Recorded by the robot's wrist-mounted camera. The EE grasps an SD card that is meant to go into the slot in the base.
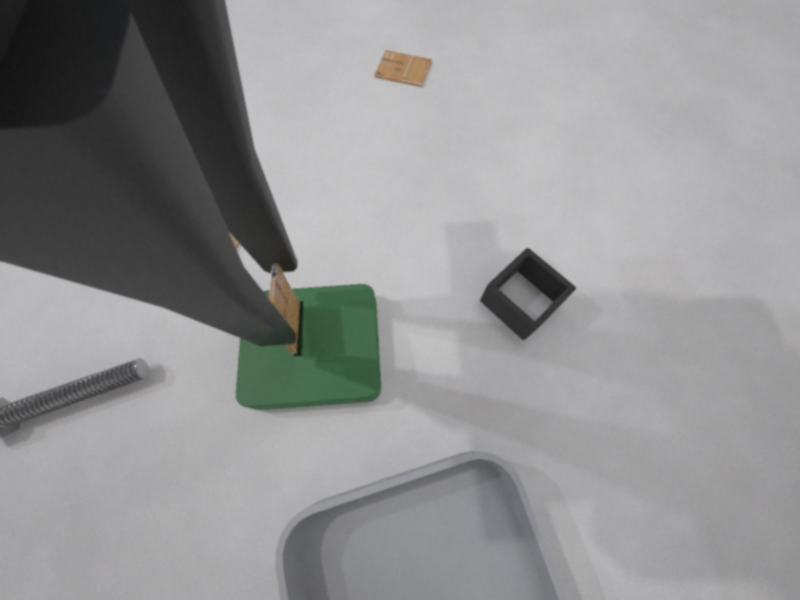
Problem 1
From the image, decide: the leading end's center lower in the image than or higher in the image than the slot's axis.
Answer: lower
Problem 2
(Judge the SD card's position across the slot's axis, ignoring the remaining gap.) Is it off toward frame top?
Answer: No
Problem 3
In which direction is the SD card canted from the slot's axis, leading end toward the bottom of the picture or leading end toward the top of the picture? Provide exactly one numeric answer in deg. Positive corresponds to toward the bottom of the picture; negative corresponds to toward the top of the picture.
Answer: +8
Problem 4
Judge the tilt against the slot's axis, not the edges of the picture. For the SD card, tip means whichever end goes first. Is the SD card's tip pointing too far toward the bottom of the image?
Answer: Yes
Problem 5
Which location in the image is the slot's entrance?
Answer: (298, 327)
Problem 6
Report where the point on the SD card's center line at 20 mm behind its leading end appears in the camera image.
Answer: (282, 305)
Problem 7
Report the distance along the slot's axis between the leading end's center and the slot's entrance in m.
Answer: 0.005 m
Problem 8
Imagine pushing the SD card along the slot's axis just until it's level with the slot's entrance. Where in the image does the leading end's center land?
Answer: (298, 331)
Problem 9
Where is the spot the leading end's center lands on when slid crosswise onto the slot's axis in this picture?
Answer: (295, 324)
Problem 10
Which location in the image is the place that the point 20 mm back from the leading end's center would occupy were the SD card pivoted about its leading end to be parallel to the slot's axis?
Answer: (281, 312)
